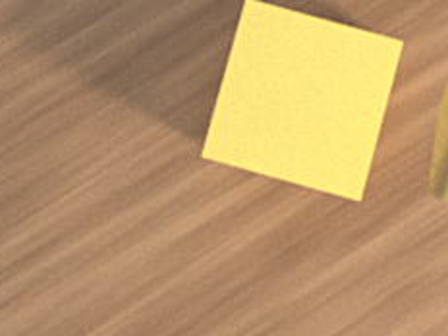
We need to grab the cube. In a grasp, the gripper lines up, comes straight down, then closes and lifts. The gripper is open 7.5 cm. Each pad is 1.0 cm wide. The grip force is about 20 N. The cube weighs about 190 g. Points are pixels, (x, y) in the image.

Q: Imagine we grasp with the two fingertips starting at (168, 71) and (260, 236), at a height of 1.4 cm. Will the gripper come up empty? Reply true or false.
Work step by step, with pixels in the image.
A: Way in: clear.
The fingers overlap it by 4.6 cm from their tips.
They only catch its edge, so the first finger pushes it aside.
Answer: true
